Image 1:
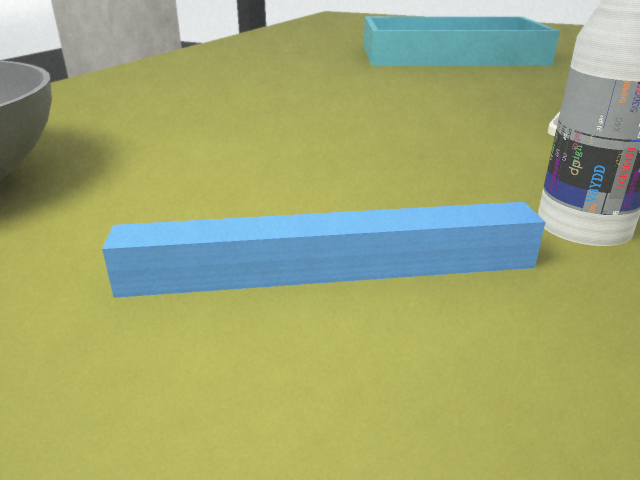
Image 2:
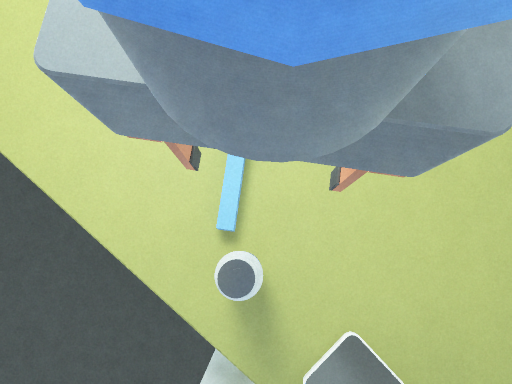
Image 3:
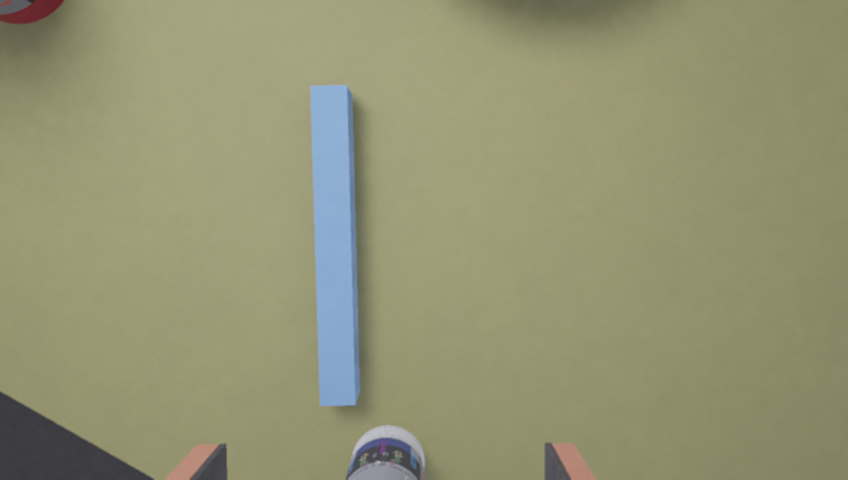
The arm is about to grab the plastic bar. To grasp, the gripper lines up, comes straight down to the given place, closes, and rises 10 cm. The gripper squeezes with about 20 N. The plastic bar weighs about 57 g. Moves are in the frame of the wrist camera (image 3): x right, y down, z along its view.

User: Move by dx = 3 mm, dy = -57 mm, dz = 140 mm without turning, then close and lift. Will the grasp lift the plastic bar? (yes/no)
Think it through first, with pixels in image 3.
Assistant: Open fingertips: [328, 248] and [491, 248]
Their height above the table: 11 mm
Way in: a finger hits the plastic bar at [321, 261].
Answer: no
